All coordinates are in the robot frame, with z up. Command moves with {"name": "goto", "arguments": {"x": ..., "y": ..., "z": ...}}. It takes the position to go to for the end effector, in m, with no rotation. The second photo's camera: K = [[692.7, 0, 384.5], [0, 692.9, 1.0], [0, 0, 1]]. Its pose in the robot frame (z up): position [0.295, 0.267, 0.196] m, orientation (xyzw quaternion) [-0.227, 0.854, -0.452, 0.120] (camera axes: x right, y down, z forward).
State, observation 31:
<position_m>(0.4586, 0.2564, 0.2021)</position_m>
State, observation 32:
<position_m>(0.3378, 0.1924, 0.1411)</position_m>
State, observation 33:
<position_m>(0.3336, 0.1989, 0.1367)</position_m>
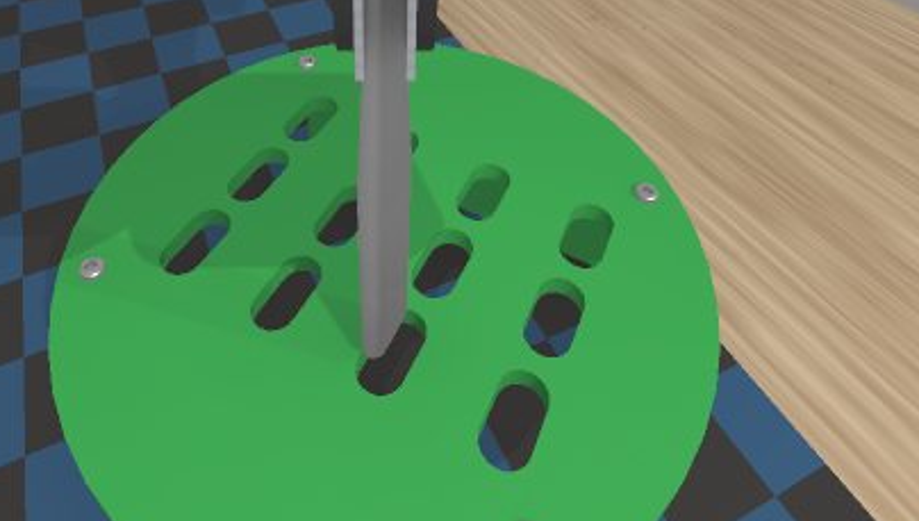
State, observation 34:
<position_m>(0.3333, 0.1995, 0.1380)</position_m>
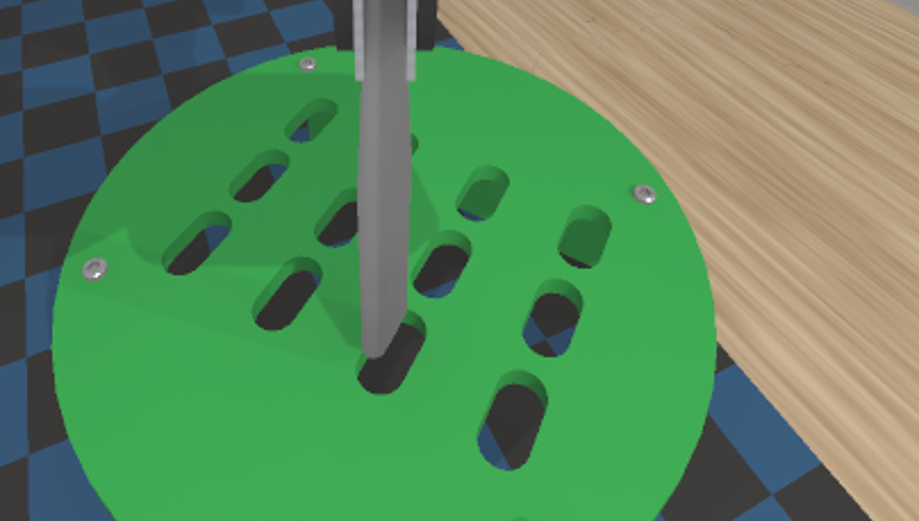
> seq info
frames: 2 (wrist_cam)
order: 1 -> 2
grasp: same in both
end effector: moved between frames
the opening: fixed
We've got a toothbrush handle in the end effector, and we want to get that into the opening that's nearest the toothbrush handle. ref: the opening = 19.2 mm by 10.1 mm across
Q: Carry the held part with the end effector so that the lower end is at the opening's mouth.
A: {"name": "goto", "arguments": {"x": 0.3316, "y": 0.1996, "z": 0.1355}}

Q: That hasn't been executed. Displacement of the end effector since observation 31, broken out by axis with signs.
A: (-0.1253, -0.0569, -0.0641)
